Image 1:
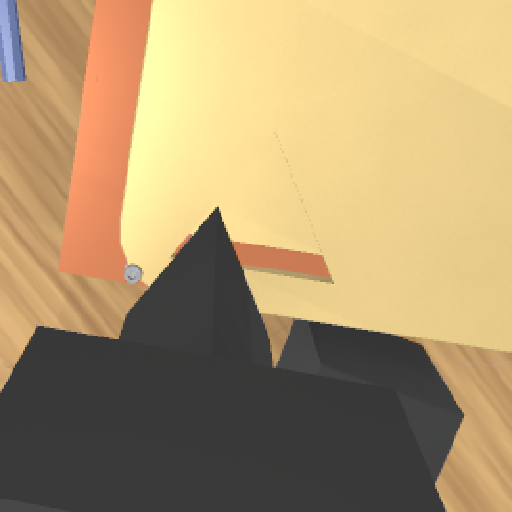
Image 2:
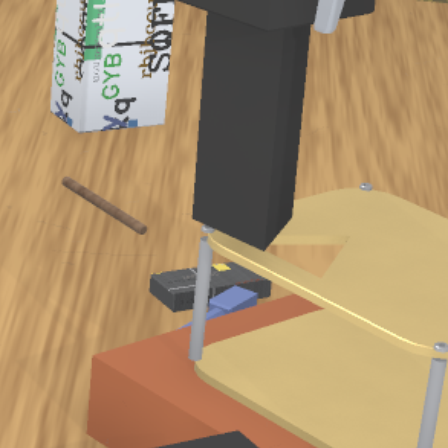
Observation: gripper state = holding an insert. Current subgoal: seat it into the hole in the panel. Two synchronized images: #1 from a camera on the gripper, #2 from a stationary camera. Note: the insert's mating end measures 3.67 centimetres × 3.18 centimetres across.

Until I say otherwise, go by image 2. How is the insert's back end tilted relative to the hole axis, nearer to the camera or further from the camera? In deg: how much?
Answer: 1 degree further
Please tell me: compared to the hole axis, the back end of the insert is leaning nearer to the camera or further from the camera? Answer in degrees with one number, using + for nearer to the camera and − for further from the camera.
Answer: -1
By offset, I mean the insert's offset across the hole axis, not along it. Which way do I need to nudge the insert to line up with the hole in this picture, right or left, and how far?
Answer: Right, 19.5 mm
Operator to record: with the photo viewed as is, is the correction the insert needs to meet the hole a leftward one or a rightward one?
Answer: Rightward
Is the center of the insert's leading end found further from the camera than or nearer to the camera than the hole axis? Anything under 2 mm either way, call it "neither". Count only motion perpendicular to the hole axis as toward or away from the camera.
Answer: Nearer
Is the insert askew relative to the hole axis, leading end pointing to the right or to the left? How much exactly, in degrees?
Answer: 1 degree right
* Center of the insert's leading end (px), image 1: (204, 287)
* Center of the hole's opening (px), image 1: (259, 224)
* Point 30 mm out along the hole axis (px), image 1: (270, 270)
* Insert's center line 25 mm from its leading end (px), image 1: (200, 335)
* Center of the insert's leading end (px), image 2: (249, 228)
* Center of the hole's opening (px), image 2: (302, 249)
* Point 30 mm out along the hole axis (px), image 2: (312, 170)
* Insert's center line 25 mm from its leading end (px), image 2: (255, 161)
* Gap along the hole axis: 6.9 mm
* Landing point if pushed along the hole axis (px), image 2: (247, 247)
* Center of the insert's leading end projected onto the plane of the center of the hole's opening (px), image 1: (204, 276)
